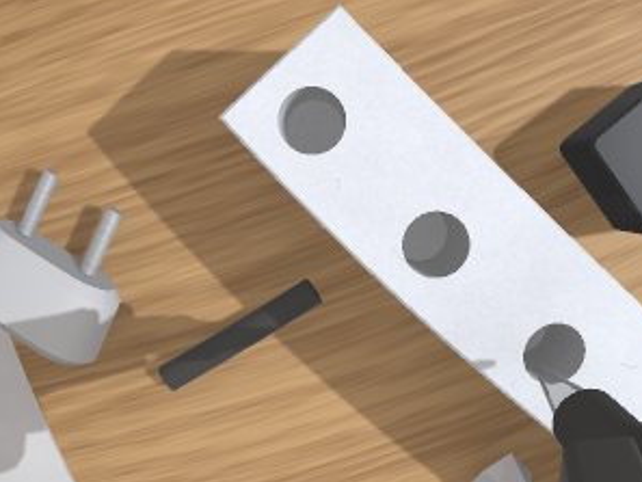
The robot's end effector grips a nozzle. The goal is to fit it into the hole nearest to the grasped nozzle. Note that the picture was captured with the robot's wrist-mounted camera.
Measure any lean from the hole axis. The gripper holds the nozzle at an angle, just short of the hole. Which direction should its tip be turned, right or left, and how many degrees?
Left, 2 degrees
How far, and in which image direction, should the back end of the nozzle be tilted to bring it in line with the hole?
2° to the right
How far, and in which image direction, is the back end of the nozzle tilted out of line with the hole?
2° to the left
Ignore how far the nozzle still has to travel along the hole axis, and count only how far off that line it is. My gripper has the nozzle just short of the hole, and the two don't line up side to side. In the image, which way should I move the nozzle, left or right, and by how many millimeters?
Right, 5.7 mm
